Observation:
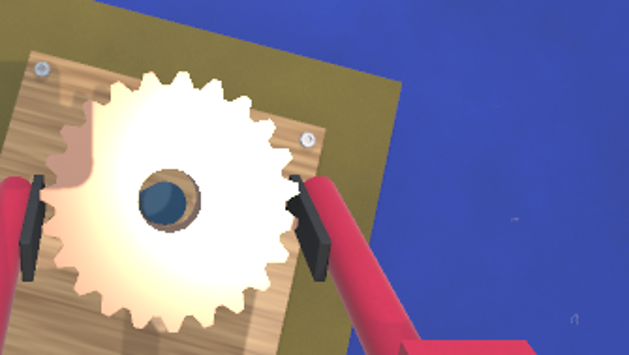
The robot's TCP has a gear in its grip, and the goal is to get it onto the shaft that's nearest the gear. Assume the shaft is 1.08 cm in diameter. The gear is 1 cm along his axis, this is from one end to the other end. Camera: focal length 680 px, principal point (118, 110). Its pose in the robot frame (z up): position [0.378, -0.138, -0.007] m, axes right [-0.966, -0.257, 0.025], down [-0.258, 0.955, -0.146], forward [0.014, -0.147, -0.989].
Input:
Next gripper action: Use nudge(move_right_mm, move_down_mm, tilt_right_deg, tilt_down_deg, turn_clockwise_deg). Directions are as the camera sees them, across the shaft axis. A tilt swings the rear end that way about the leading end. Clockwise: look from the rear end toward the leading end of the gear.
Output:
nudge(1.2, 1.2, 1, -5, 0)

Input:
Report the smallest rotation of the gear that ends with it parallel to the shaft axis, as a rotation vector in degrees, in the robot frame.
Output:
[6, 0, 0]

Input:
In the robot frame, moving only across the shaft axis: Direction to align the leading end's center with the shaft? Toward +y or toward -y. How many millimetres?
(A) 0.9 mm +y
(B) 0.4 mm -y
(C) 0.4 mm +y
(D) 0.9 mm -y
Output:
A

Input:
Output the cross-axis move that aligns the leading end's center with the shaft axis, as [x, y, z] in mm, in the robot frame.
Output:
[-1.5, 0.9, 0.0]

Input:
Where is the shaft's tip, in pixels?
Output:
(164, 203)

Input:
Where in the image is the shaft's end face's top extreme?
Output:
(164, 181)

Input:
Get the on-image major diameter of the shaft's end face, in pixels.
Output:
44 px

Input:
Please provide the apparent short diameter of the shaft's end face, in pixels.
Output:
43 px

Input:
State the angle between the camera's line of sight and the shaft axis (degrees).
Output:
5°

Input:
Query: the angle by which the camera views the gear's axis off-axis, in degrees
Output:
6°

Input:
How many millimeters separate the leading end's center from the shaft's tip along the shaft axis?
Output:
Hard to tell from nearly end-on: about 8 to 26 mm. A look from the side would help.

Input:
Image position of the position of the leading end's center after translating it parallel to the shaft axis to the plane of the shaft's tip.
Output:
(160, 198)

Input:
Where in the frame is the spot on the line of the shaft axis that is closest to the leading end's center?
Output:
(171, 202)

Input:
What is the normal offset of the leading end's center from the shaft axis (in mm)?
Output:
1.7 mm
